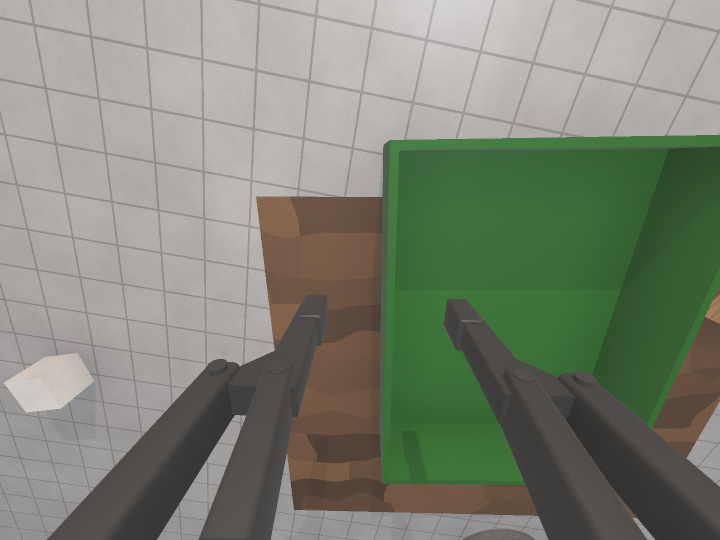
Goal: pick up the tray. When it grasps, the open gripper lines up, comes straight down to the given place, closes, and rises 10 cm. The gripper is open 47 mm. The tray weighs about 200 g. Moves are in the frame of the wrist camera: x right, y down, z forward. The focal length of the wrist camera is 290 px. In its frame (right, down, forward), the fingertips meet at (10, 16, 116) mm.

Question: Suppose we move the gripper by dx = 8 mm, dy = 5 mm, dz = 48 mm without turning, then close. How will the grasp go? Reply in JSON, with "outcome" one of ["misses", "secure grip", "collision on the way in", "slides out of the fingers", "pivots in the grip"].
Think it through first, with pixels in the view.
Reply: Open fingertips: (351, 305) and (434, 308)
Their height above the table: 30 mm
Way in: clear.
The fingers overlap it by 17 mm from their tips.
Width at the pads: 3 mm
Once gripped, the pads press on it head-on.
Weight: about 200 g
Center of mass: (507, 321), 79 mm horizontally from the middle of where it's gripped
The pads can hold that.
Answer: {"outcome": "secure grip"}

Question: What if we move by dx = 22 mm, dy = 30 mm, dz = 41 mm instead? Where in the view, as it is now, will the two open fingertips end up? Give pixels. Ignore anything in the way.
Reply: (376, 353) and (463, 356)

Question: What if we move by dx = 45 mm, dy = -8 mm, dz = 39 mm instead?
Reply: (419, 282) and (507, 285)
